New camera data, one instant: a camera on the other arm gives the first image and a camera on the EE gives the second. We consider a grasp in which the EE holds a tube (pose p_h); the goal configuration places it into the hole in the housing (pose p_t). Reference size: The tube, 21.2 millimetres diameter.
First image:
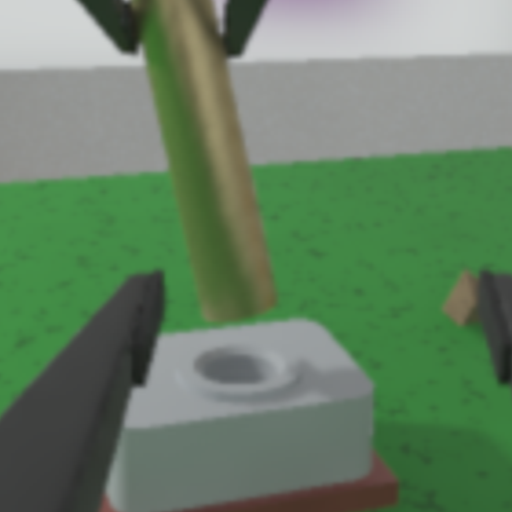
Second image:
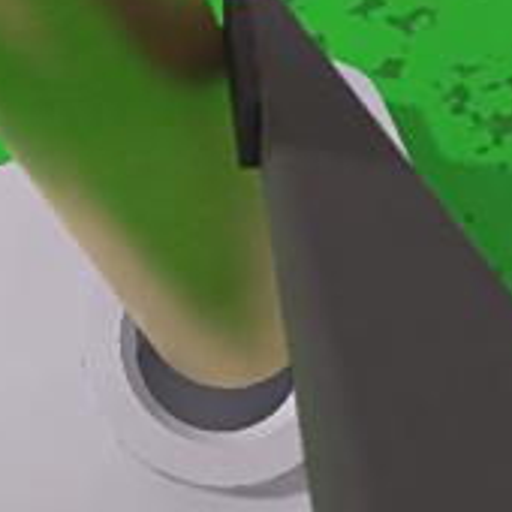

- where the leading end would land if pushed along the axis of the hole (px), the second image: (219, 333)
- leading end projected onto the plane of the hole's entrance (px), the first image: (239, 362)
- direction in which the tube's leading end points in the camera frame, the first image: [0.19, 0.95, 0.24]
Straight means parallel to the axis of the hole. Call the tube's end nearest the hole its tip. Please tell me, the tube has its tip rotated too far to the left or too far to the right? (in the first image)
Too far to the right.
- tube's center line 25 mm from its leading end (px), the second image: (193, 231)
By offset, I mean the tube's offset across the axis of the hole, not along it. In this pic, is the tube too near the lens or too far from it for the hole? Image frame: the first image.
Too far
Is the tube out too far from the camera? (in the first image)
Yes
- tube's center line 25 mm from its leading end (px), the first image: (221, 220)
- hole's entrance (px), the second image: (219, 340)
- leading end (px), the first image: (240, 306)
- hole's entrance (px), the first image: (239, 364)
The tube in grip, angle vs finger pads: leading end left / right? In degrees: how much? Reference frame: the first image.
13° right
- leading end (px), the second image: (228, 296)
